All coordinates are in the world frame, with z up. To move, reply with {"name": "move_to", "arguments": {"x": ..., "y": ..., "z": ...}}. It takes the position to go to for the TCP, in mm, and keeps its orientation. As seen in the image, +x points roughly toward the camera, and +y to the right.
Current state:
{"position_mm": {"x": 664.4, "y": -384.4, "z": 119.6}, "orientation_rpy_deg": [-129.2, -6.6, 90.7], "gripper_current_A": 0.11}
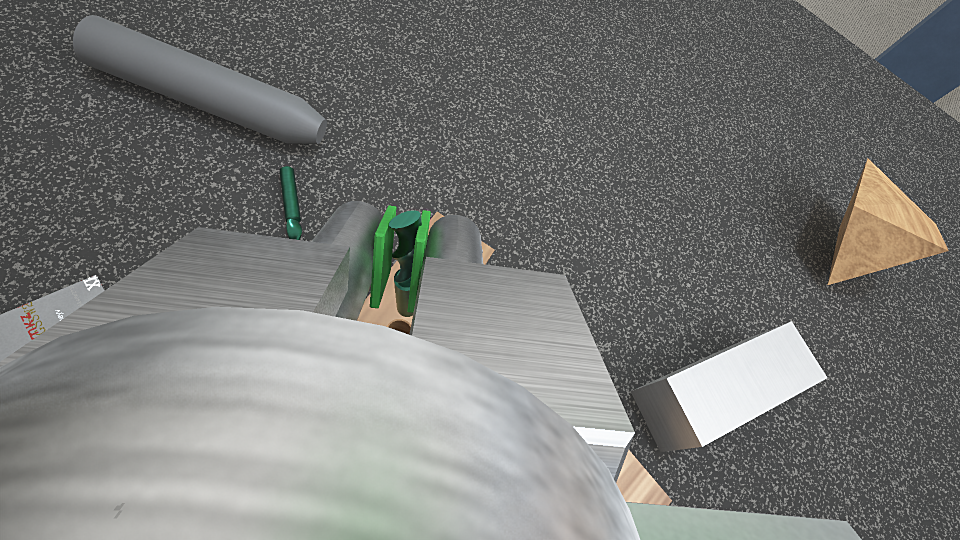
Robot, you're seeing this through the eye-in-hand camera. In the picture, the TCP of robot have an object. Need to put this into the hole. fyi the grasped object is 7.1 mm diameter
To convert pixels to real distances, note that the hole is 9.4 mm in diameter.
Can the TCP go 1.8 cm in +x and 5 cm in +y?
{"name": "move_to", "arguments": {"x": 682.4, "y": -334.4, "z": 119.6}}
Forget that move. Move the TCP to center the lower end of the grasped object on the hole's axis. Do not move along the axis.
{"name": "move_to", "arguments": {"x": 665.7, "y": -384.3, "z": 119.6}}
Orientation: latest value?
[-129.2, -6.6, 90.7]
